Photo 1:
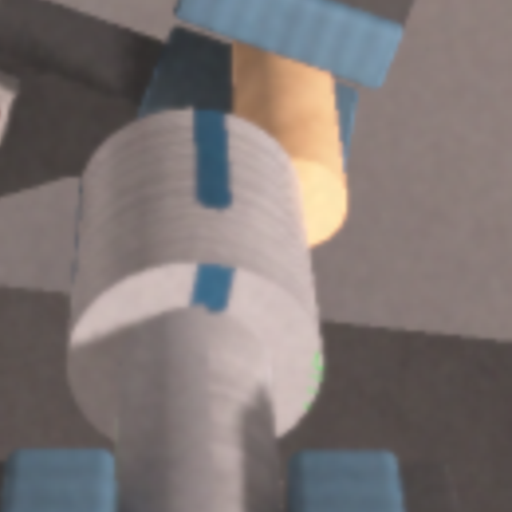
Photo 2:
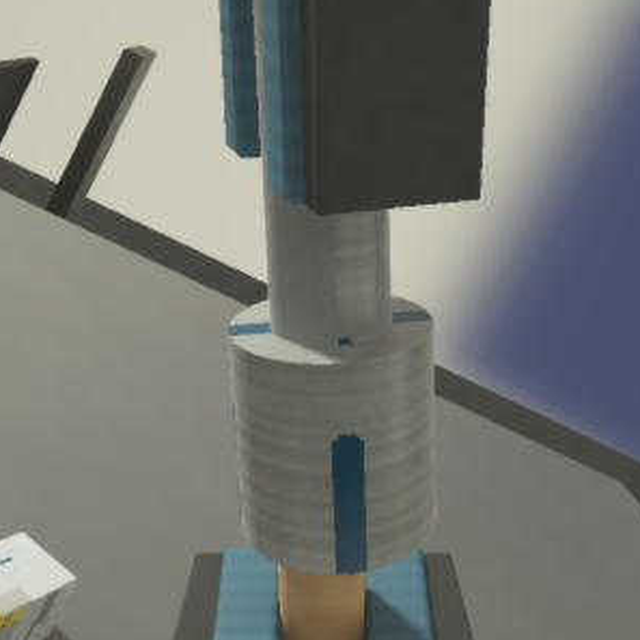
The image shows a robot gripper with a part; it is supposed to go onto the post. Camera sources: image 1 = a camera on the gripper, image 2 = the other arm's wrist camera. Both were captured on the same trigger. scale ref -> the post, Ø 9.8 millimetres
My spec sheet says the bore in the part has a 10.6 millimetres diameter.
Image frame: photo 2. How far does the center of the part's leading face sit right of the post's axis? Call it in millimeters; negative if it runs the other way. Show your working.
Leading end at [338, 516], post at [318, 474]
Gap along the axis ≈ 0.4 mm
Pushed straight on, it lands at [338, 520]
Its miss has a component of 18.5 px right
Scale that way ≈ 9.32 px/mm
Offset = 18.5 / 9.32 = 2.0 mm
=> 2.0

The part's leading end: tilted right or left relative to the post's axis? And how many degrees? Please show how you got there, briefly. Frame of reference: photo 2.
Leading end at [338, 516]
30 mm back along its center line: [327, 234]
If it were straight, that would be at [332, 236]
The difference has a component of 4.7 px left
At about 10.51 px/mm, that's 4.7 / 10.51 = 0.4 mm
Its tail end leans asin(0.4 / 30) = 1° that way, so its leading end points right
=> 1° right

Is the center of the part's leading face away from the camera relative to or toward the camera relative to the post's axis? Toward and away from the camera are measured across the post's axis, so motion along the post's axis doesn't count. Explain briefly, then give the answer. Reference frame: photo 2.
Photo 2: leading end at [338, 516], post at [318, 474]
Photo 1: leading end at [190, 201], post at [292, 204]
Let g be the gap along the axis, d the offset away from photo 2's camera, and s the offset to the right in photo 2
s ≈ 2.0 mm
In photo 2 it looks -4.2 mm out along the axis: 0.86 g + 0.51 d - 0.01 s = -4.2
In photo 1 it looks -9.0 mm across the axis (right is positive): 0.93 d - 0.36 s = -9.0
Solving: g = 0.4 mm, d = -8.9 mm
=> Toward

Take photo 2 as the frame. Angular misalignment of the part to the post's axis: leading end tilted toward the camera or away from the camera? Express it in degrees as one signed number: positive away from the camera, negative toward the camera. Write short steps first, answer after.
If it were straight, the part would be seen about 57° from end-on
It's seen about 58° from end-on
Its tail end leans 58 - 57 = 1° away from the camera, so its leading end points toward the camera
=> -1
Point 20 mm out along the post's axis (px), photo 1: [304, 361]
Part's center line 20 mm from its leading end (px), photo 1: [194, 356]
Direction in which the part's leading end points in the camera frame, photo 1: [-0.01, -0.42, 0.91]
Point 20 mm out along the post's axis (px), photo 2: [314, 306]
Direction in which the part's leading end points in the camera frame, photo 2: [0.04, 0.97, 0.22]
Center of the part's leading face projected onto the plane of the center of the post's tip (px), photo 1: [190, 199]

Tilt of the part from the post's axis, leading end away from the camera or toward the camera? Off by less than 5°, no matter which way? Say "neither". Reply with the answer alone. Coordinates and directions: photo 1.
neither
